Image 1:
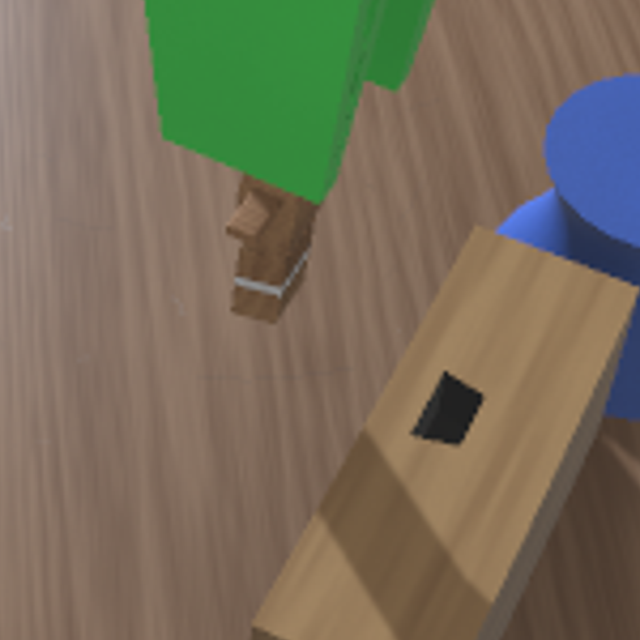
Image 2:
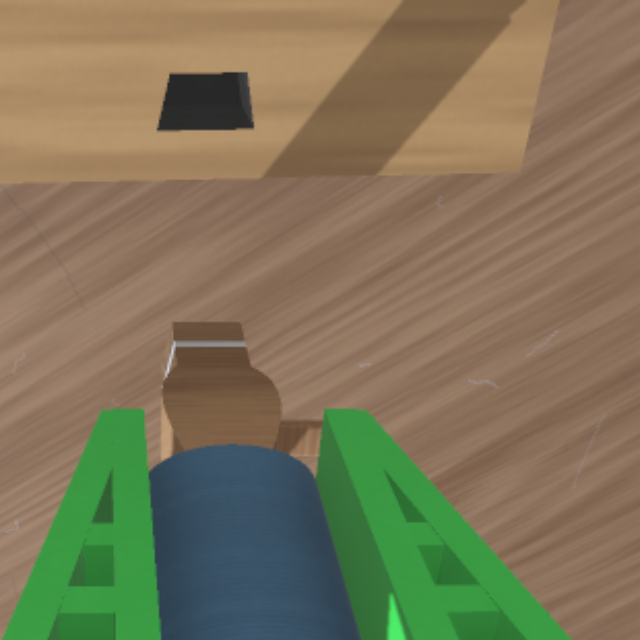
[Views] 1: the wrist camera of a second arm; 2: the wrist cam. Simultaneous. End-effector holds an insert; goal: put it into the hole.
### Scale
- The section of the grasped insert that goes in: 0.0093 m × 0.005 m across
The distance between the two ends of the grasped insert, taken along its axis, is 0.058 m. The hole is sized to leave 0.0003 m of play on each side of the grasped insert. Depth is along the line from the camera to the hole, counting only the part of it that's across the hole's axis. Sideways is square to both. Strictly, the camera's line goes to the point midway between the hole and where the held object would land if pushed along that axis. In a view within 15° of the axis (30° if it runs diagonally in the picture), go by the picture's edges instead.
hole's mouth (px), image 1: (450, 411)
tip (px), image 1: (269, 295)
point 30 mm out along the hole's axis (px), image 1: (480, 237)
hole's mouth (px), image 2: (207, 101)
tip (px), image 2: (204, 343)
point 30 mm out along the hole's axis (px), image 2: (261, 223)
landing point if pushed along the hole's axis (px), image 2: (195, 309)
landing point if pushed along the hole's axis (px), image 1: (268, 337)
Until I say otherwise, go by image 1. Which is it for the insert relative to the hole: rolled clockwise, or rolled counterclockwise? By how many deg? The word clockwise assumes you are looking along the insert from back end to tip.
0°
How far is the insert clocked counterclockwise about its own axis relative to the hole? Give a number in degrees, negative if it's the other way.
0
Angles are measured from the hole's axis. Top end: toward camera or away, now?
away
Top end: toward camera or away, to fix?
toward
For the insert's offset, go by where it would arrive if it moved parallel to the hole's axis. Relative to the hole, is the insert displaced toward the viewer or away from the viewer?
Away from the viewer
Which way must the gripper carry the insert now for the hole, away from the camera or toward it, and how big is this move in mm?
Toward the camera, 7.8 mm.
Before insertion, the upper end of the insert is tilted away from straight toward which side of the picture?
Right
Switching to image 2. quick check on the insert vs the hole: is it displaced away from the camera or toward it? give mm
away from the camera, 21.2 mm
